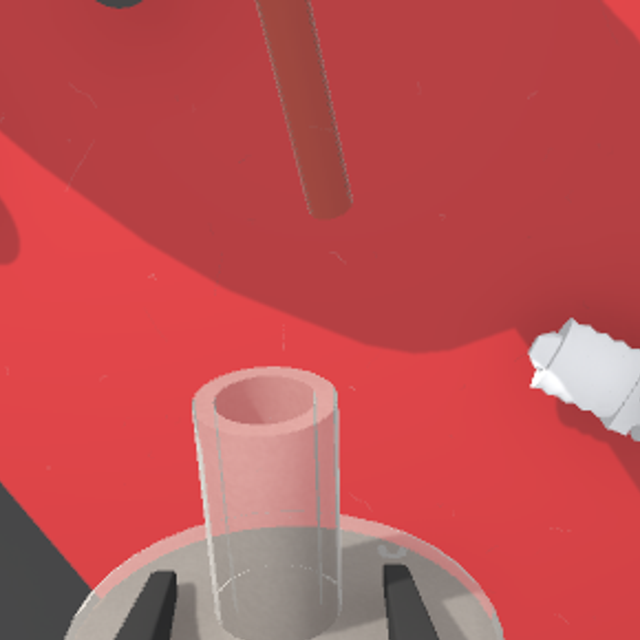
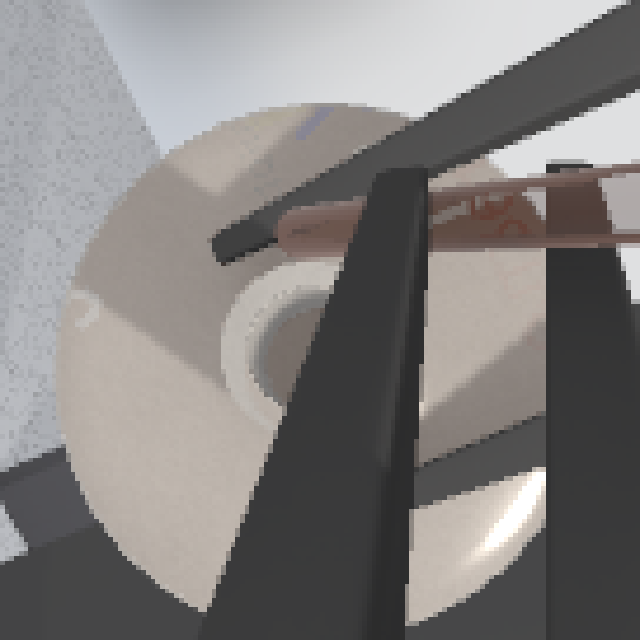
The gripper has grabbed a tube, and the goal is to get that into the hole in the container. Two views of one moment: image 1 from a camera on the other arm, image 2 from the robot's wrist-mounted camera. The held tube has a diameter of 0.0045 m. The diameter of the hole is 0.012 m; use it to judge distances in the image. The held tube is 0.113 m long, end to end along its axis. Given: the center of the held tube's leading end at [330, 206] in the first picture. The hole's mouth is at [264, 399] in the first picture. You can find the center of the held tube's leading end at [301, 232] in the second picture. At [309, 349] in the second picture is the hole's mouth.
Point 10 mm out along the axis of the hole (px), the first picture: [259, 319]
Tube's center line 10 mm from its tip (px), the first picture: [308, 111]
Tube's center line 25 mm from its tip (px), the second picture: [387, 225]
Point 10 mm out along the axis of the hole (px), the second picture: [305, 344]
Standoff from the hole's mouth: 23 mm
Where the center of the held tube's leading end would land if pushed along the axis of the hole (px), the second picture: [312, 257]
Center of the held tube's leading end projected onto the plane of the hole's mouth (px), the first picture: [334, 411]

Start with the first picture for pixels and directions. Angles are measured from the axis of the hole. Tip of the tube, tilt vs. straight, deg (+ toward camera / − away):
-14°

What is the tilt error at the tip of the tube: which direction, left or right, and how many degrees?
Right, 11°

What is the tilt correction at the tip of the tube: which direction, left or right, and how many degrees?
Left, 11°

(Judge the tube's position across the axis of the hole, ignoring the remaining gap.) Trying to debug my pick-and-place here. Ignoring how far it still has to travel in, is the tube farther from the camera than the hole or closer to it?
Closer

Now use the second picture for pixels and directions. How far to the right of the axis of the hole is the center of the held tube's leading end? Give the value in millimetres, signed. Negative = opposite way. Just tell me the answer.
0
